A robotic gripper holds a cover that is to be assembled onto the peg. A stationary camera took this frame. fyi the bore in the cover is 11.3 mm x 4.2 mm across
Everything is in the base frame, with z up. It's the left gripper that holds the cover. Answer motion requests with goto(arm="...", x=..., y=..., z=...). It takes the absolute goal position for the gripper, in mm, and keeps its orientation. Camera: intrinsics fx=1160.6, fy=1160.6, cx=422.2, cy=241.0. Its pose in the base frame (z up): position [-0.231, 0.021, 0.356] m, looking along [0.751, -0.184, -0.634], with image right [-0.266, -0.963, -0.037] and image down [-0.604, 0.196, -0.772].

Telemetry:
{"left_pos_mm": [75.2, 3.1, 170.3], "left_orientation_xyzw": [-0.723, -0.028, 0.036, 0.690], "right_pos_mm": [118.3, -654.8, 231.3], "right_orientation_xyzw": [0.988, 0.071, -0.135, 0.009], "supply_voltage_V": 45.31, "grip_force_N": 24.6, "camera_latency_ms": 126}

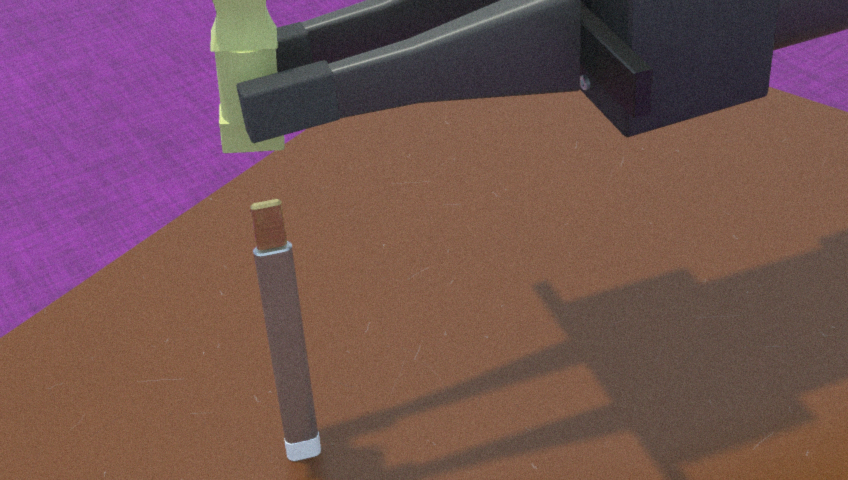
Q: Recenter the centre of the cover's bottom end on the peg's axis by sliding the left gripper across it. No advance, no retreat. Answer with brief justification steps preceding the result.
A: Now at [75.2, 3.1, 170.3]
Move by [2.1, -0.9, 0.0]
x: 75.2 + 2.1 = 77.3
y: 3.1 - 0.9 = 2.2
z: 170.3 + 0.0 = 170.3
Answer: goto(arm="left", x=77.3, y=2.2, z=170.3)
